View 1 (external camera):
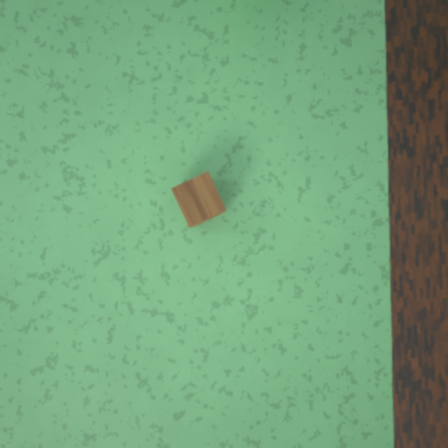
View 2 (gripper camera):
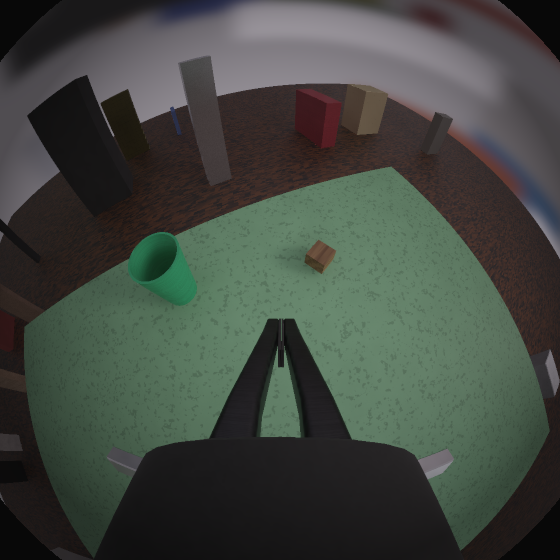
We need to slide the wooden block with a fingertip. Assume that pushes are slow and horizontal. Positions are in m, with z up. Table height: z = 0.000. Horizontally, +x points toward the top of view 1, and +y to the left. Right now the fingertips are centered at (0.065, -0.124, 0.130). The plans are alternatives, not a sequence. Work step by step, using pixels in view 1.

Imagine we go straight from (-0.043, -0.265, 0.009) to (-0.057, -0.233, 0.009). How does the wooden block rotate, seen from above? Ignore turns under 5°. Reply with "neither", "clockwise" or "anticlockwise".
Center of mass: (200, 200)
Path: (253, 195) to (216, 213)
Looking along the push, its line passes 0.014 m left of the center of mass.
Pushing on the left turns it clockwise.
Answer: clockwise

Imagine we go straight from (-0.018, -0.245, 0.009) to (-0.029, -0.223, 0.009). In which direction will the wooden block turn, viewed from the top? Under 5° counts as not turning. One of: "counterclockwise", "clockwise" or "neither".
Center of mass: (200, 200)
Path: (230, 166) to (204, 178)
Looking along the push, its line passes 0.016 m right of the center of mass.
Pushing on the right turns it counterclockwise.
Answer: counterclockwise

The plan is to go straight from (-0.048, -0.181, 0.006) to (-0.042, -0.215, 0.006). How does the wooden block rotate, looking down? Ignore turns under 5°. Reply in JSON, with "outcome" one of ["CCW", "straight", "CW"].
Center of mass: (200, 200)
Path: (153, 202) to (194, 195)
Looking along the push, its line passes 0.006 m left of the center of mass.
Pushing on the left turns it clockwise.
Answer: {"outcome": "CW"}
